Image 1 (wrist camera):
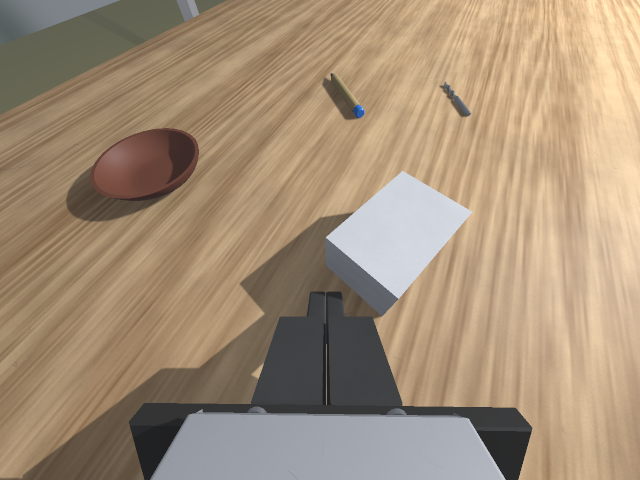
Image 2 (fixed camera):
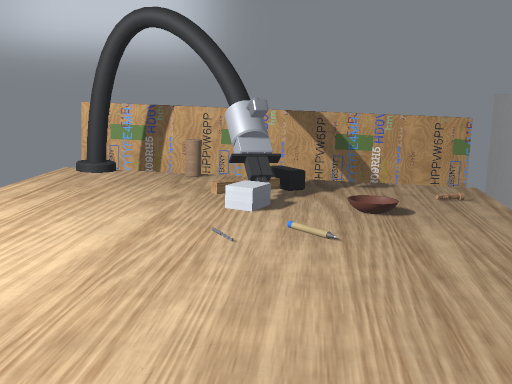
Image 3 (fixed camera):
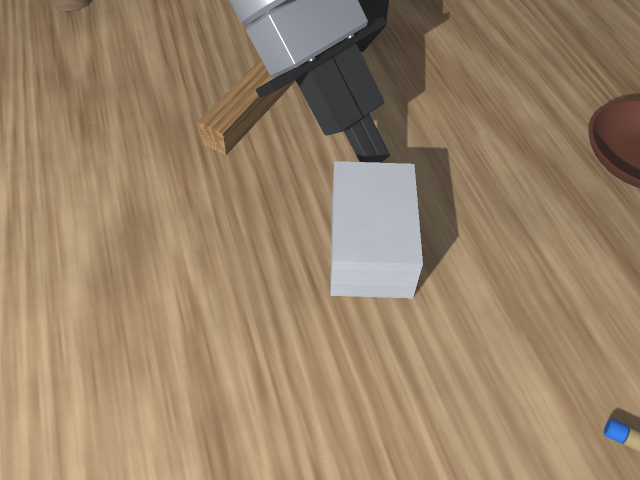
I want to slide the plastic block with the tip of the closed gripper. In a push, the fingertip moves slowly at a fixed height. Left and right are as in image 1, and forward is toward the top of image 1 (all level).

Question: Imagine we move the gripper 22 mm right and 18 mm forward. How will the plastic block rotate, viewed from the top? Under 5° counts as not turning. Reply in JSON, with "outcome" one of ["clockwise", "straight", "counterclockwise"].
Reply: {"outcome": "straight"}

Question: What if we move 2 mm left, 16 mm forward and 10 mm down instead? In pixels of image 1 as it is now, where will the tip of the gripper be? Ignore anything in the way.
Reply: (323, 280)
